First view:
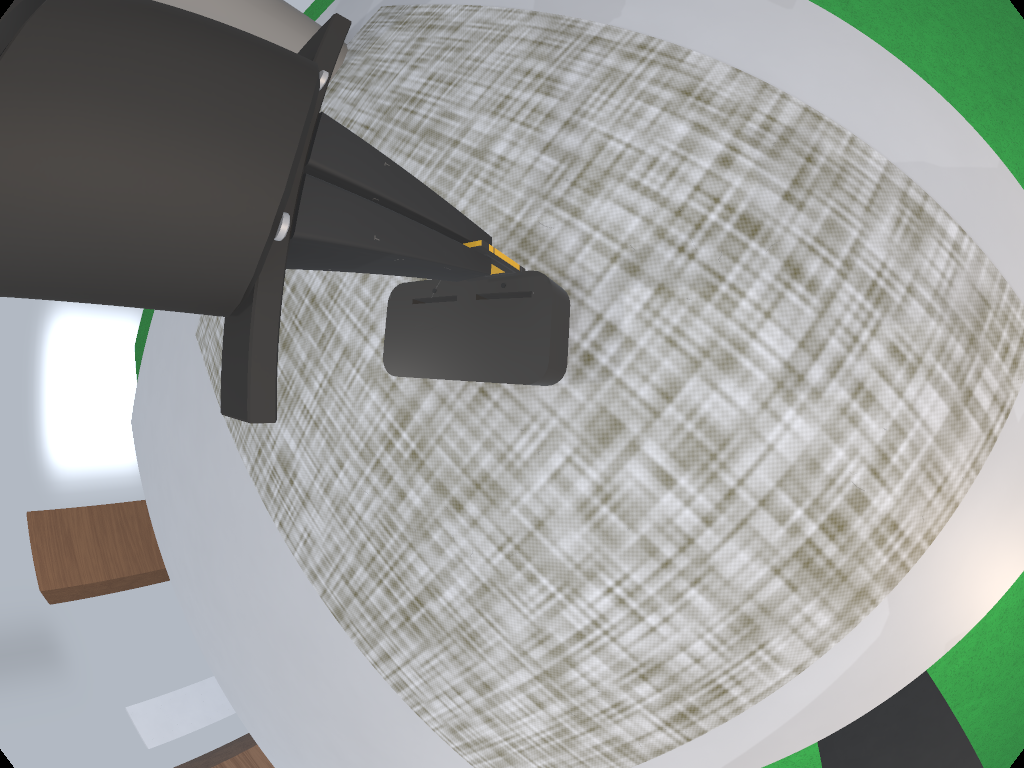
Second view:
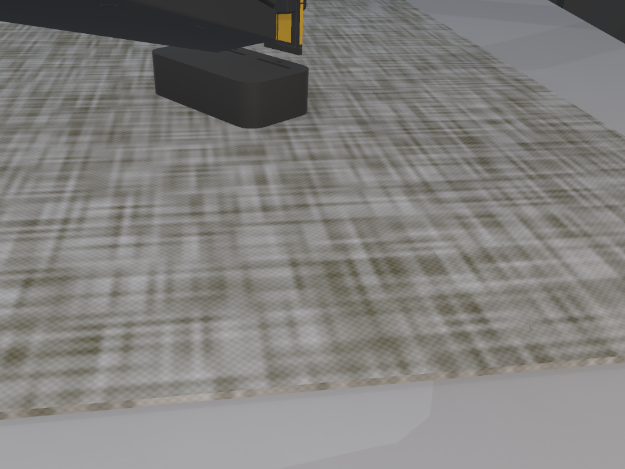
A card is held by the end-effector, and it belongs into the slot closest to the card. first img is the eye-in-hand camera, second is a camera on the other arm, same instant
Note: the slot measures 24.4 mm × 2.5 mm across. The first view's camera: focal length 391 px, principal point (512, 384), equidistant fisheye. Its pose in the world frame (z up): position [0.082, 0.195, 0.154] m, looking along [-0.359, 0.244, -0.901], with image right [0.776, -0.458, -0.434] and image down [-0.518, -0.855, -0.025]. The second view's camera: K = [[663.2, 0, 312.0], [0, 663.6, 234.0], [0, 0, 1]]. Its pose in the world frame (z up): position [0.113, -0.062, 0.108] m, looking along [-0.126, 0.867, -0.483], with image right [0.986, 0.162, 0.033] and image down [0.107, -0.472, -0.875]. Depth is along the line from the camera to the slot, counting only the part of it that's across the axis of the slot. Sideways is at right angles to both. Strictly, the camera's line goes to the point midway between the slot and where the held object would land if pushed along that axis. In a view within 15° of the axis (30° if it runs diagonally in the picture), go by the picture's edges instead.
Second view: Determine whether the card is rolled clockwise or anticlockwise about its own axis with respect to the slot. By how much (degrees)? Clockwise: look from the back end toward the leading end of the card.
Anticlockwise, 3 degrees
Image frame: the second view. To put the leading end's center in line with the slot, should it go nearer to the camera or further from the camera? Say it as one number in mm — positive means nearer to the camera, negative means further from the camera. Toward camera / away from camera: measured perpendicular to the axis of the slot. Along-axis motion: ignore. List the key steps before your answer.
The second view: leading end at (282, 50), slot at (273, 63)
The first view: leading end at (496, 275), slot at (502, 295)
Let g be the gap along the axis, d the offset away from the second view's camera, and s the offset to the right in the second view
s ≈ 4.5 mm
In the second view it looks 6.3 mm out along the axis: 0.97 g + 0.25 d = 6.3
In the first view it looks 5.6 mm out along the axis: 0.51 g + 0.82 d - 0.27 s = 5.6
Solving: g = 5.2 mm, d = 5.1 mm
=> +5.1
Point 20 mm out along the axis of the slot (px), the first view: (476, 282)
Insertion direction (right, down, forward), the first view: [0.43, 0.02, 0.90]
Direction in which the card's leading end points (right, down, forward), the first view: [0.43, 0.02, 0.90]
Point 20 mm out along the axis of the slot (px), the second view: (273, 22)
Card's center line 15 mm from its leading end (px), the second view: (283, 19)
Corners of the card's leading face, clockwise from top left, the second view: (264, 46), (267, 46), (302, 54), (299, 55)
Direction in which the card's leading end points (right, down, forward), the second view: [-0.03, 0.88, 0.48]
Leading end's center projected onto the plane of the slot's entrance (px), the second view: (282, 61)
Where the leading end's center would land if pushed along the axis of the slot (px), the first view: (502, 279)
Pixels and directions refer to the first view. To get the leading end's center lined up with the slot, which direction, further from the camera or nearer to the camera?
Nearer
